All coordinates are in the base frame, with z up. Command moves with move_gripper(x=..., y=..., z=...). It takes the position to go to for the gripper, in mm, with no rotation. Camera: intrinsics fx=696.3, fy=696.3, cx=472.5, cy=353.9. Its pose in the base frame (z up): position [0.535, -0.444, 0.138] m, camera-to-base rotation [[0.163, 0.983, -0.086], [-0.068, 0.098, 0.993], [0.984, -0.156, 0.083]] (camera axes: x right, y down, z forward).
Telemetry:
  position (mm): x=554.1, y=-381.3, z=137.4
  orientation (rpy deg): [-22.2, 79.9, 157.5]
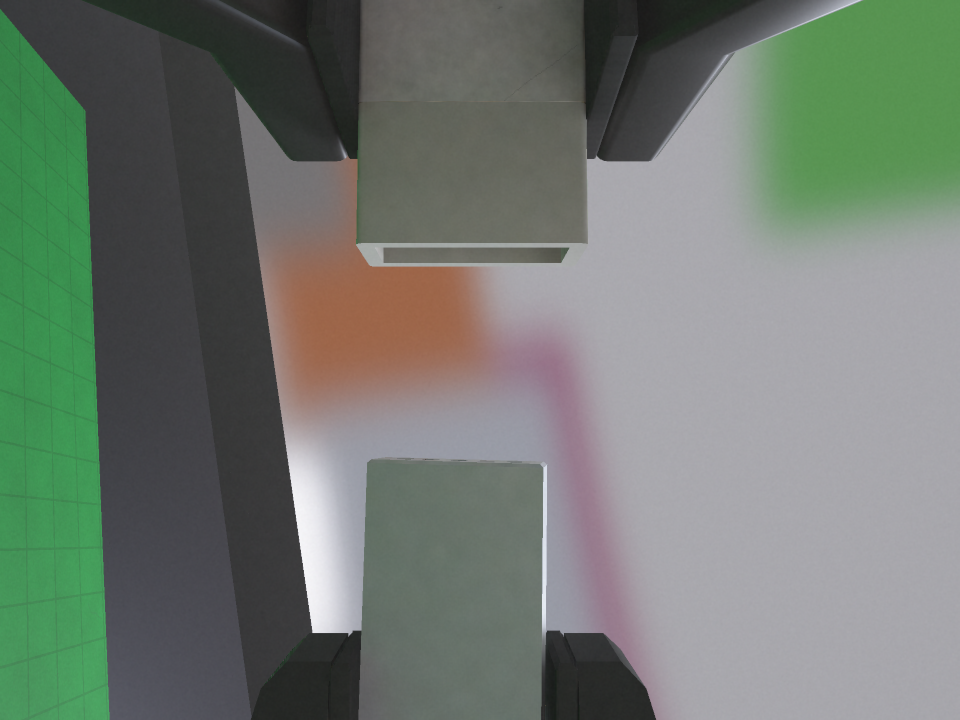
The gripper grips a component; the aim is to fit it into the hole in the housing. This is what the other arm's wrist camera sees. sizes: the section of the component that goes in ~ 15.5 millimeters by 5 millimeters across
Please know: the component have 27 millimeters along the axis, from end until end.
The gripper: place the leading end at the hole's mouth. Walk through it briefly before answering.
Now at x=554.1, y=-381.3, z=137.4
Move by x=-17.4, y=-3.8, z=3.8
x: 554.1 - 17.4 = 536.7
y: -381.3 - 3.8 = -385.1
z: 137.4 + 3.8 = 141.2
Answer: move_gripper(x=536.7, y=-385.1, z=141.2)
